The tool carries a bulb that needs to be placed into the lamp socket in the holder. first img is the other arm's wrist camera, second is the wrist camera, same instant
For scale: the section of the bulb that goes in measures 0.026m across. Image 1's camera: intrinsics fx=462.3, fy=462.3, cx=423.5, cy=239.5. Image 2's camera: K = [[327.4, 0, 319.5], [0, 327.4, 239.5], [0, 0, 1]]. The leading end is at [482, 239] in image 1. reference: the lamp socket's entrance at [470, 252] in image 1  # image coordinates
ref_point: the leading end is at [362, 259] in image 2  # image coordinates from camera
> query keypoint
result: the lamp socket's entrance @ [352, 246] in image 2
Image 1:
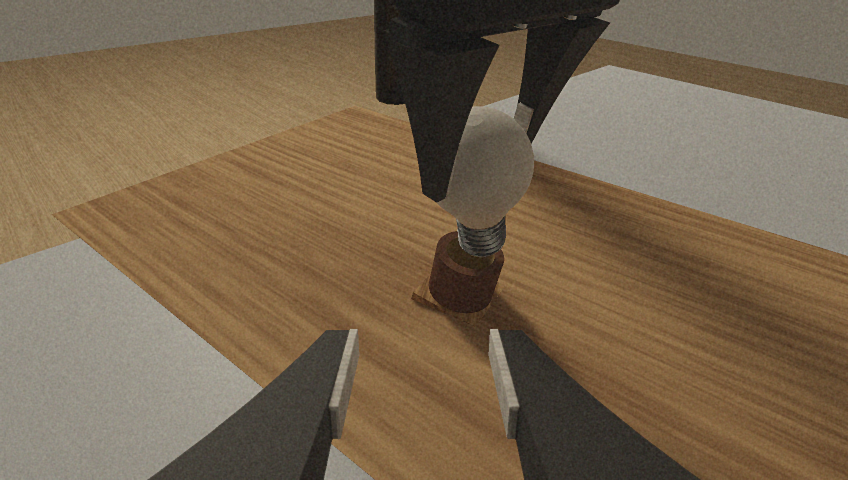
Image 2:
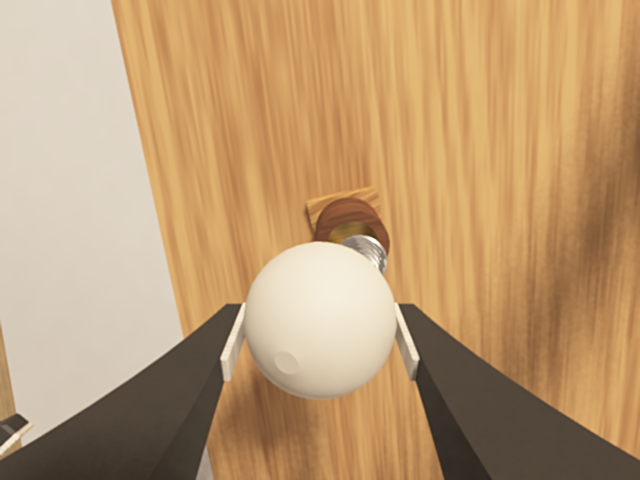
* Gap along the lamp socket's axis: 9 mm
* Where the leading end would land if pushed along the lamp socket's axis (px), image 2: [359, 251]

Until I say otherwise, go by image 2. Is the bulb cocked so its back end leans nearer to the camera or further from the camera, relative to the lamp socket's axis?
Nearer

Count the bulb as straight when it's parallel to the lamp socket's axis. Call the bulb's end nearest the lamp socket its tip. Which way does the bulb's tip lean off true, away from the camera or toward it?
Away

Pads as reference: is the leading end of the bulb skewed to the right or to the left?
Right
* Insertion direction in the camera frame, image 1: [-0.14, 0.77, 0.62]

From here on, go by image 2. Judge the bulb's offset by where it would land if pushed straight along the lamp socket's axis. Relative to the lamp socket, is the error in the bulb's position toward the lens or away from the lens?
Away from the lens
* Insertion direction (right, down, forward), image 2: [0.00, -0.35, 0.94]

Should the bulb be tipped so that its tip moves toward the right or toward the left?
Its tip should move toward the left.
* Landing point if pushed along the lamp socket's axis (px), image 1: [478, 252]

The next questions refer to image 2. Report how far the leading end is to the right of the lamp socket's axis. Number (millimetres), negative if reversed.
+3
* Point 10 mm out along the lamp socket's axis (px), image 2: [354, 254]

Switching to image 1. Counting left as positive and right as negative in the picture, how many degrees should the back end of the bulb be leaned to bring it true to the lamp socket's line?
-12°

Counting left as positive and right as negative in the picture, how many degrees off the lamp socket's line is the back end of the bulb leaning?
12°
